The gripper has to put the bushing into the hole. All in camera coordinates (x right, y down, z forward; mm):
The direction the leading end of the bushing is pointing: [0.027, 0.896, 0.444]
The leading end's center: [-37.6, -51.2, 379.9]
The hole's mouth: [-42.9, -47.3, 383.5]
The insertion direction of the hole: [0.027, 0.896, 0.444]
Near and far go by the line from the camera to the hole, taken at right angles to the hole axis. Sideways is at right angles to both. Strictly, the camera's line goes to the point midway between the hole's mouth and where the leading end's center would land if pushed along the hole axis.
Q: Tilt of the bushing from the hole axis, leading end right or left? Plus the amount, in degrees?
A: 0°
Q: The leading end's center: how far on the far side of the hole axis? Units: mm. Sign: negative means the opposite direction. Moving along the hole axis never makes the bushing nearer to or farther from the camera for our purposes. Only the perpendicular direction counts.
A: -2.1
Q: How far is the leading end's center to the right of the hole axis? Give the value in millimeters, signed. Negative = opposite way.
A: 5.2
